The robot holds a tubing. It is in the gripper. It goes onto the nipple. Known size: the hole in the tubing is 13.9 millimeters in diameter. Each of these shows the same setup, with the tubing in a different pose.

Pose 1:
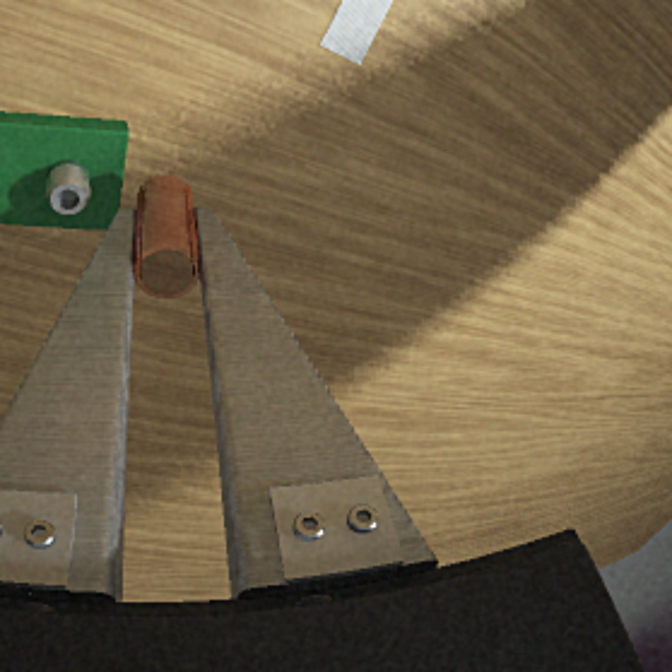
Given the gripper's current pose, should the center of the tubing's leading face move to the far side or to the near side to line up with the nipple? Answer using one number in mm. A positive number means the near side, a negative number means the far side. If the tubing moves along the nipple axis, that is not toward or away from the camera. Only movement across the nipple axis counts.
4.4

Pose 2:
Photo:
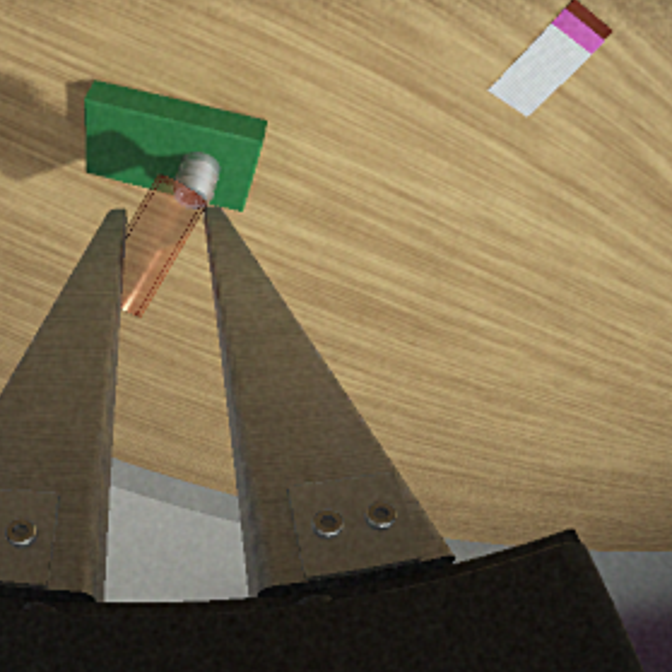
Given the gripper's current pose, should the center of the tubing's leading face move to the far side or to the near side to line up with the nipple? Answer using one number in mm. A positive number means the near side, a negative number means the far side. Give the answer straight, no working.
-12.8
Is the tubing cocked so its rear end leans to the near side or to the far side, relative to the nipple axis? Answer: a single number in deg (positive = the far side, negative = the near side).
31

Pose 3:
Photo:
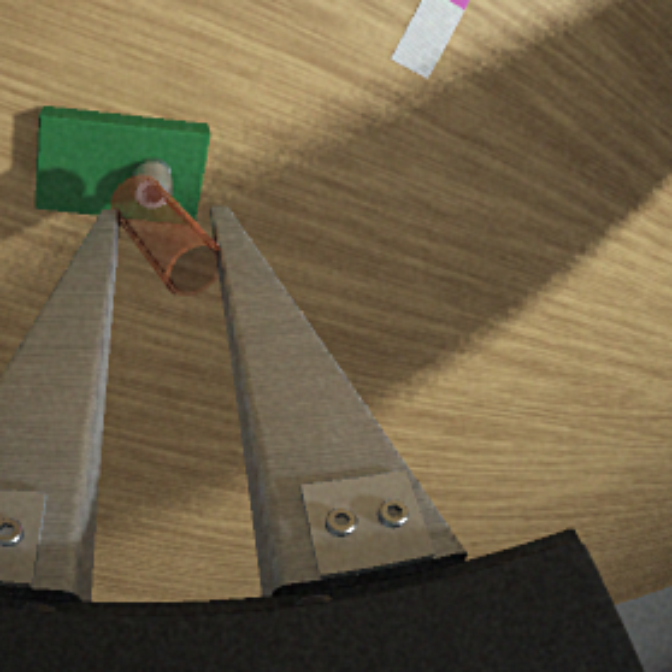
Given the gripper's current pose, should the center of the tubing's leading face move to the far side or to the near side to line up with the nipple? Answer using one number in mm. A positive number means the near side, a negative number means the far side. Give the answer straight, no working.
-5.8
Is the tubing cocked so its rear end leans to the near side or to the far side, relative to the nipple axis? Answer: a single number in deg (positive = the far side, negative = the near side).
1
